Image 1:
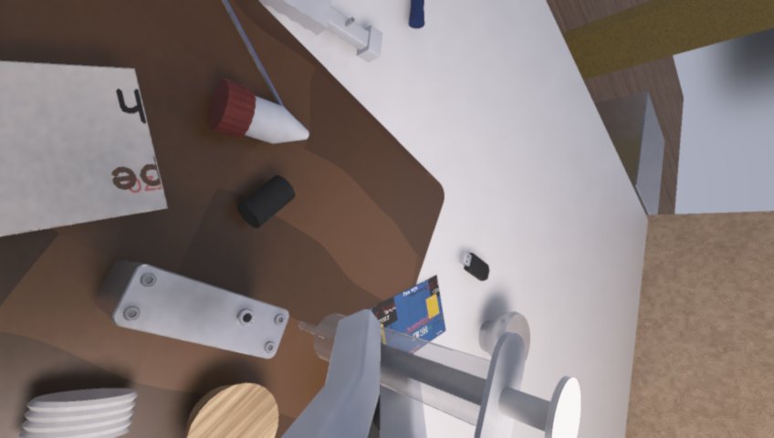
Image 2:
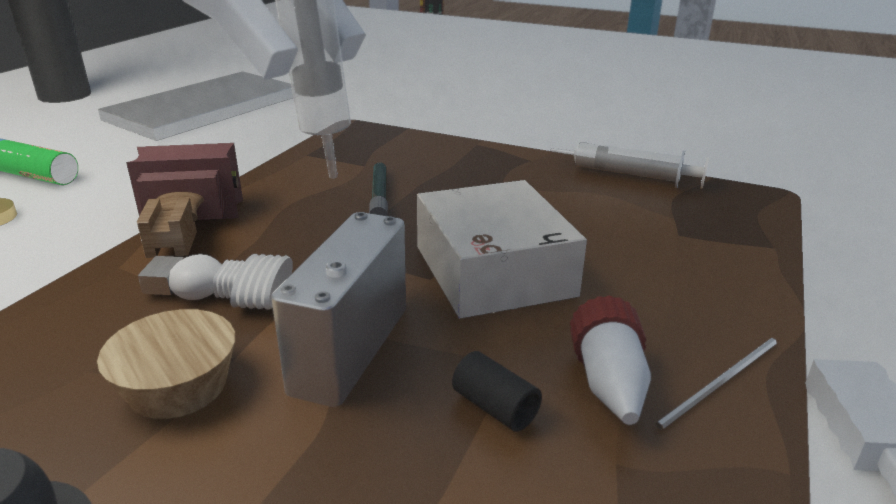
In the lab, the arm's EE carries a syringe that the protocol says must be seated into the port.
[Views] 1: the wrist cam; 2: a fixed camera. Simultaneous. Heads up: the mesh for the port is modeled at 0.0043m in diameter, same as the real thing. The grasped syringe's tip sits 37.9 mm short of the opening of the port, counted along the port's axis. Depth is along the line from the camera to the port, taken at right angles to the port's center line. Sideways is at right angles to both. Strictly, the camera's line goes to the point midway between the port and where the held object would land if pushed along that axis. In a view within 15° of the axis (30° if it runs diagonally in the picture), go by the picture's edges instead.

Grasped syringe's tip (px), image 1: (301, 324)
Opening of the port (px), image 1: (247, 317)
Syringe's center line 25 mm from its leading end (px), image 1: (342, 340)
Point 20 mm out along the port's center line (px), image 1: (267, 324)
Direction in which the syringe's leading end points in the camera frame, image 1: [-0.74, -0.04, 0.67]
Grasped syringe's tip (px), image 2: (333, 176)
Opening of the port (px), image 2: (336, 265)
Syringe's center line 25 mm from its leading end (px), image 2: (322, 107)
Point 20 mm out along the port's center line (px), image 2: (332, 217)
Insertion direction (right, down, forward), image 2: [-0.01, 0.87, 0.50]
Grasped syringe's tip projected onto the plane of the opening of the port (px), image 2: (341, 271)
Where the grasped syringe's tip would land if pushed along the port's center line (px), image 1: (257, 311)

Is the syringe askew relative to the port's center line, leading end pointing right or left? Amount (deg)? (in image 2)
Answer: 4° right

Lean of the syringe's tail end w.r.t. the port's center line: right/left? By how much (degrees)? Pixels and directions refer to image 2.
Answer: 4° left

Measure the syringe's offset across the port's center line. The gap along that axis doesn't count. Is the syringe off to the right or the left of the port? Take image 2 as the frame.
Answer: It's off to the right.

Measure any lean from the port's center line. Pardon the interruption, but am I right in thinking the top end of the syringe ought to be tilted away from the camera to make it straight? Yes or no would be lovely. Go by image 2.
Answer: Yes

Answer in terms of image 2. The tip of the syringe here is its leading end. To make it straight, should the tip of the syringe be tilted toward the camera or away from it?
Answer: The tip should be tilted 4° toward the camera.

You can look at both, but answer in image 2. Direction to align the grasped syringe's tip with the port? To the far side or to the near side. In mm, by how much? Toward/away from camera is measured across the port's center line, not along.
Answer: 5.2 mm to the far side
